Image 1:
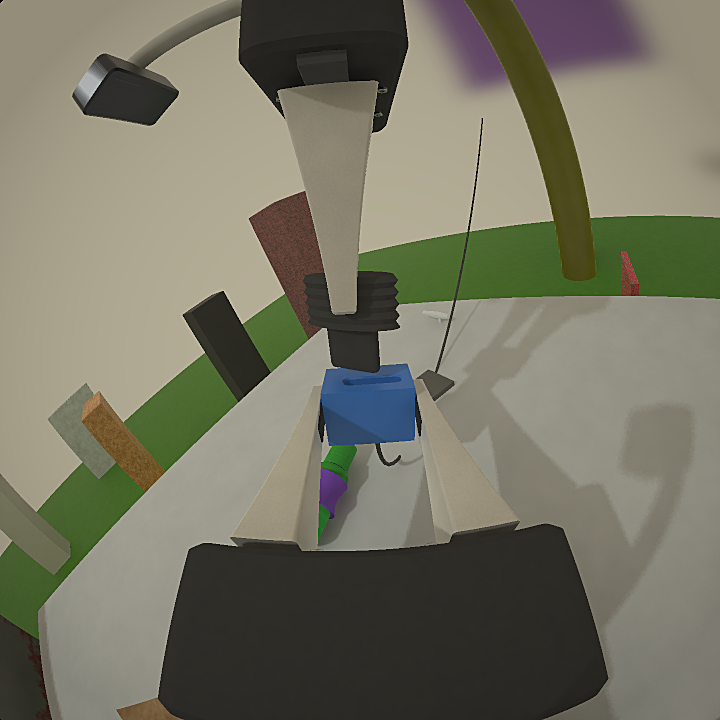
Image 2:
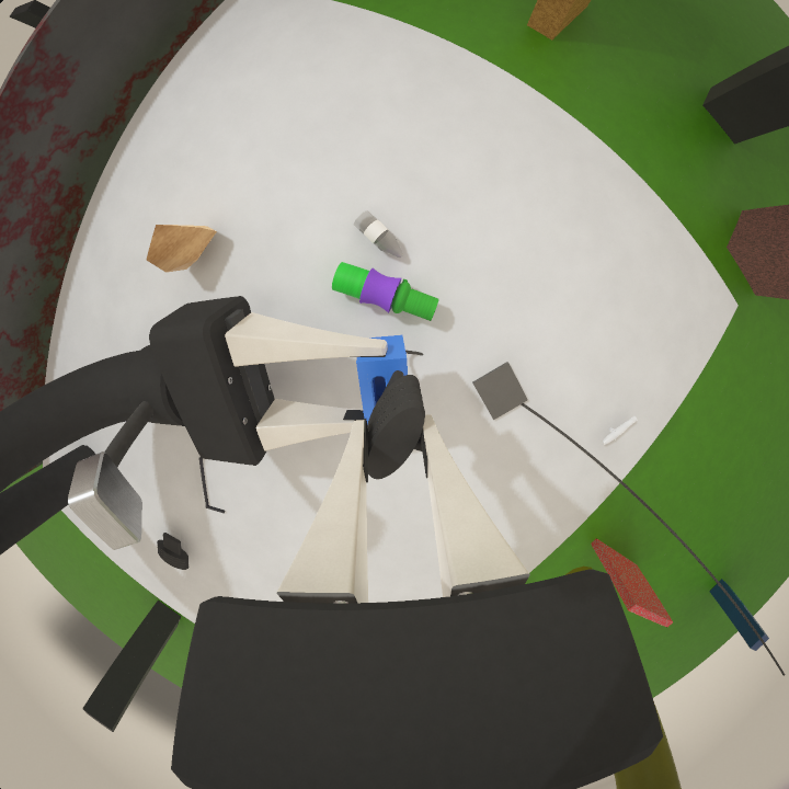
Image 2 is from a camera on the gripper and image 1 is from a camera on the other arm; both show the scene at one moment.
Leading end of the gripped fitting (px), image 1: (355, 367)
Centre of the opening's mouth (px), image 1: (372, 379)
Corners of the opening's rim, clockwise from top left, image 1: (344, 378), (400, 374), (401, 381), (343, 385)
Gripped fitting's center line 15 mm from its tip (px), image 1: (352, 341)
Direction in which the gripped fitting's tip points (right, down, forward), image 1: [0.08, 0.91, 0.41]
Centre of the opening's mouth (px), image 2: (380, 398)
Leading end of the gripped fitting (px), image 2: (390, 389)
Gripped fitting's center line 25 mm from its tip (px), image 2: (391, 414)
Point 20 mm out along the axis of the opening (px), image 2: (381, 417)
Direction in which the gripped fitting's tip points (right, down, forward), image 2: [-0.05, -0.55, 0.83]
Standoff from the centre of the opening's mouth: 5.0 mm
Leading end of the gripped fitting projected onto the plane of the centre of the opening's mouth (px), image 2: (389, 385)
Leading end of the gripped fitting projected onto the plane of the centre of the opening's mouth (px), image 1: (356, 375)

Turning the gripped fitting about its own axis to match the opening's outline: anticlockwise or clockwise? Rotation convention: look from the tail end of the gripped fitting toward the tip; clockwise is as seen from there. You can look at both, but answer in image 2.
Anticlockwise

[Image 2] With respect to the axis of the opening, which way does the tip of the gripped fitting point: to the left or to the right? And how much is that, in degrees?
1° right

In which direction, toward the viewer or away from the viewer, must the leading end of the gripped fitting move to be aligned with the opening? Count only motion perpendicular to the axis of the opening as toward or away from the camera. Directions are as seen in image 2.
Away

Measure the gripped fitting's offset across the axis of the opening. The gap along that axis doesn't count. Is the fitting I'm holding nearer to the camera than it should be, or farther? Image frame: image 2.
It's nearer than it should be.

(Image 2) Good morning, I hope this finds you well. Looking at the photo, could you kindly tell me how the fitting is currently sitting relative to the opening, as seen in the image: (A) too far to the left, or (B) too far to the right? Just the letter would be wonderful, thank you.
B

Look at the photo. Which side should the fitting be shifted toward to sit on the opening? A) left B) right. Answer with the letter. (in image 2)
A

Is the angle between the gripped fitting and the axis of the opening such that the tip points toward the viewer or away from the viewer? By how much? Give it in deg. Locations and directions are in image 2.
0°

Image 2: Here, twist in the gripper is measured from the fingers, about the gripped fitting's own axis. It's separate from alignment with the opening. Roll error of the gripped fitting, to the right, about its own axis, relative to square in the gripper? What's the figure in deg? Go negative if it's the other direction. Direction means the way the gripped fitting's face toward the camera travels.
28

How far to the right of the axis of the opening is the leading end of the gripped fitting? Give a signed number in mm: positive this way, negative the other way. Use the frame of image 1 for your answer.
-8.8
